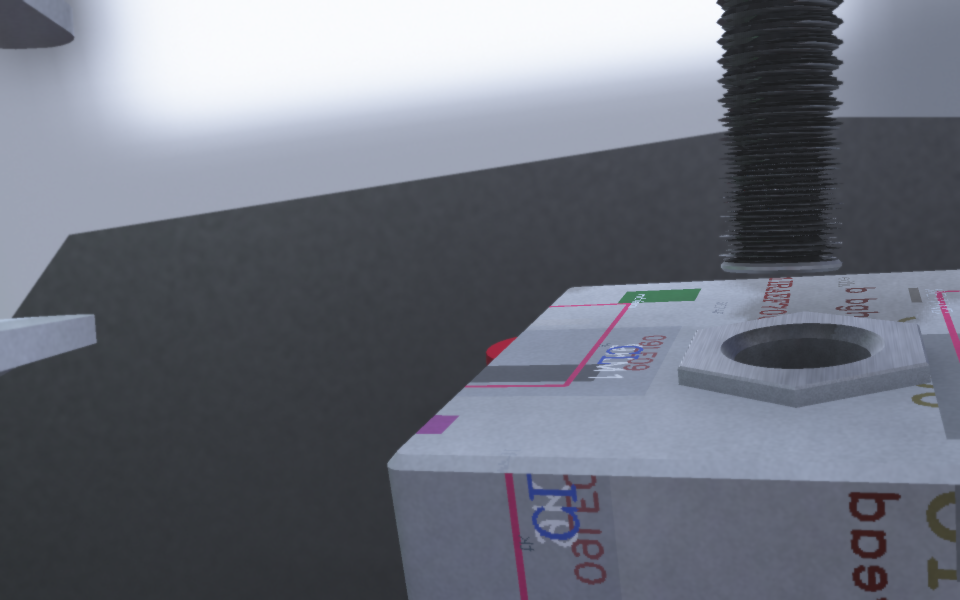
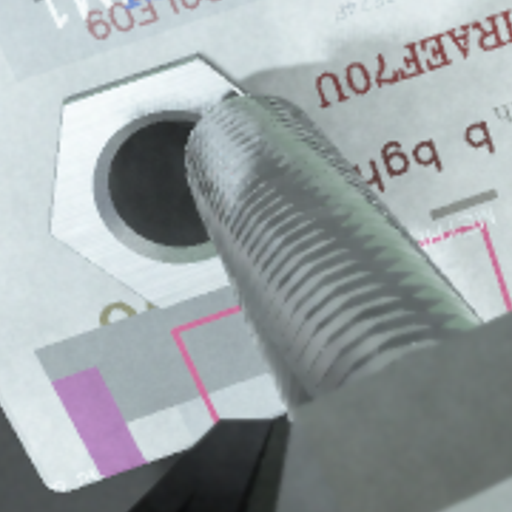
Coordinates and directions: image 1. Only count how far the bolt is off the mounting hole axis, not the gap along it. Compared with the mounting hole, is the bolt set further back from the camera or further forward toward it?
Further back
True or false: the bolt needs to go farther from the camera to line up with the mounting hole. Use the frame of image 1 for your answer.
False
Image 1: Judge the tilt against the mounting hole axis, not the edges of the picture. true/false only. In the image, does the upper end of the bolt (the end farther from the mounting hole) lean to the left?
false
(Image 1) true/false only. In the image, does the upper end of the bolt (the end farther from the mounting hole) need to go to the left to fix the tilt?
true
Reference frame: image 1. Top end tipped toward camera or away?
away
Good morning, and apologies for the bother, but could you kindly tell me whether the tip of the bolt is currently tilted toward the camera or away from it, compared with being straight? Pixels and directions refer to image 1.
Toward
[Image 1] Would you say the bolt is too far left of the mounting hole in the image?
Yes
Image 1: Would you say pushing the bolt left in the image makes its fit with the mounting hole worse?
Yes
